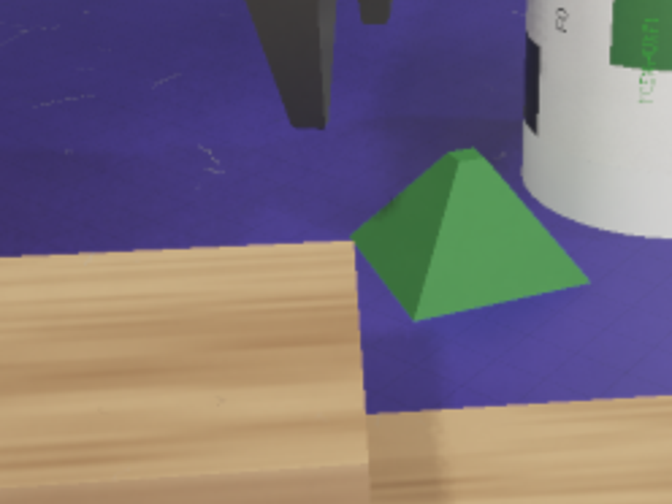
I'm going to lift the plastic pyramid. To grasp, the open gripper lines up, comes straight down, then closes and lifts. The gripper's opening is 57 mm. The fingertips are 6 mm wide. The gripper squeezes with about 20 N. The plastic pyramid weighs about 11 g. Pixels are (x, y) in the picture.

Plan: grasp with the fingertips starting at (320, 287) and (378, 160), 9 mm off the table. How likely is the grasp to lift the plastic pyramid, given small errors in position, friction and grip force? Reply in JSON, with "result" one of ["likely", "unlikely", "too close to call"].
{"result": "unlikely"}
